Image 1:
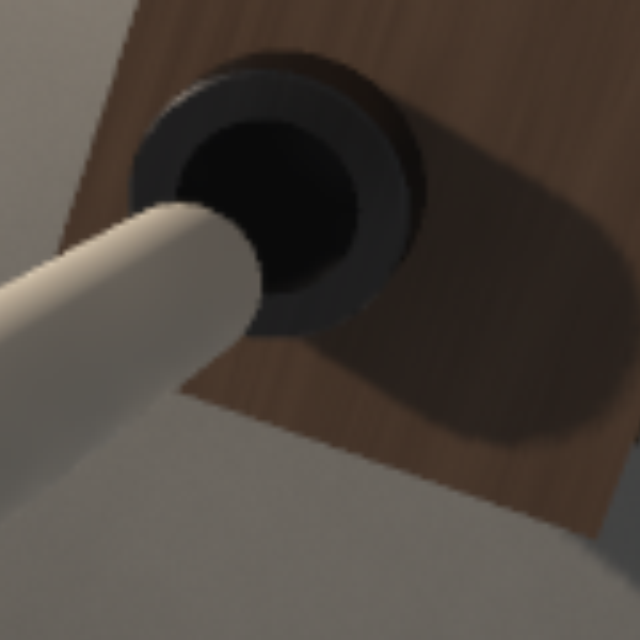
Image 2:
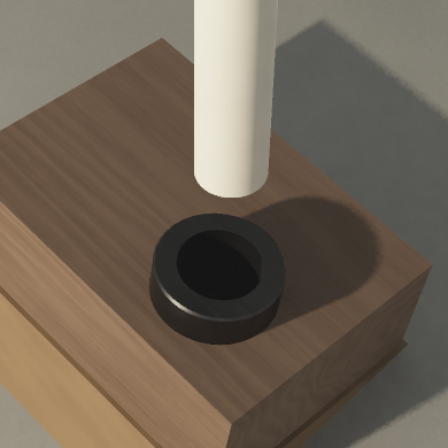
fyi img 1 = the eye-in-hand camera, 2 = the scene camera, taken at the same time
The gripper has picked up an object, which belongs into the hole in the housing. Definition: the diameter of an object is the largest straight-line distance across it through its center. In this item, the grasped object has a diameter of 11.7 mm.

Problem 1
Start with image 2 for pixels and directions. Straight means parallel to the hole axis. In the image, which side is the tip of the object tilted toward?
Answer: Right
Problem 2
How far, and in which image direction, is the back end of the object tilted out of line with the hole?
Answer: 7° to the left
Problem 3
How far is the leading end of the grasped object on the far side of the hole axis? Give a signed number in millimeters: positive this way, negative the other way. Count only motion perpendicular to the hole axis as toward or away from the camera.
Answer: 0.3
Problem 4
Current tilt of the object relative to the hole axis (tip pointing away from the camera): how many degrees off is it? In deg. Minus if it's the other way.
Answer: -2
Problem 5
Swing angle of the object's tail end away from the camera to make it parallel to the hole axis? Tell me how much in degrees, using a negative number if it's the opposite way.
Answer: -2
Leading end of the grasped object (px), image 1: (180, 282)
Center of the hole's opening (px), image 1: (267, 207)
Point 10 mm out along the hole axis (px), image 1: (234, 243)
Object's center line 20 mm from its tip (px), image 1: (91, 341)
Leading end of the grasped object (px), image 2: (231, 170)
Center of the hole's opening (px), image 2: (220, 264)
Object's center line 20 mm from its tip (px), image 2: (233, 75)
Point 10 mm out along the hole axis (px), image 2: (227, 228)
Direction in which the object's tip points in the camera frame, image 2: [-0.03, 0.66, 0.75]
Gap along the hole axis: 24.0 mm
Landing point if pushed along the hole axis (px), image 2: (213, 261)
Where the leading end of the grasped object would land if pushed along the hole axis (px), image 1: (265, 192)
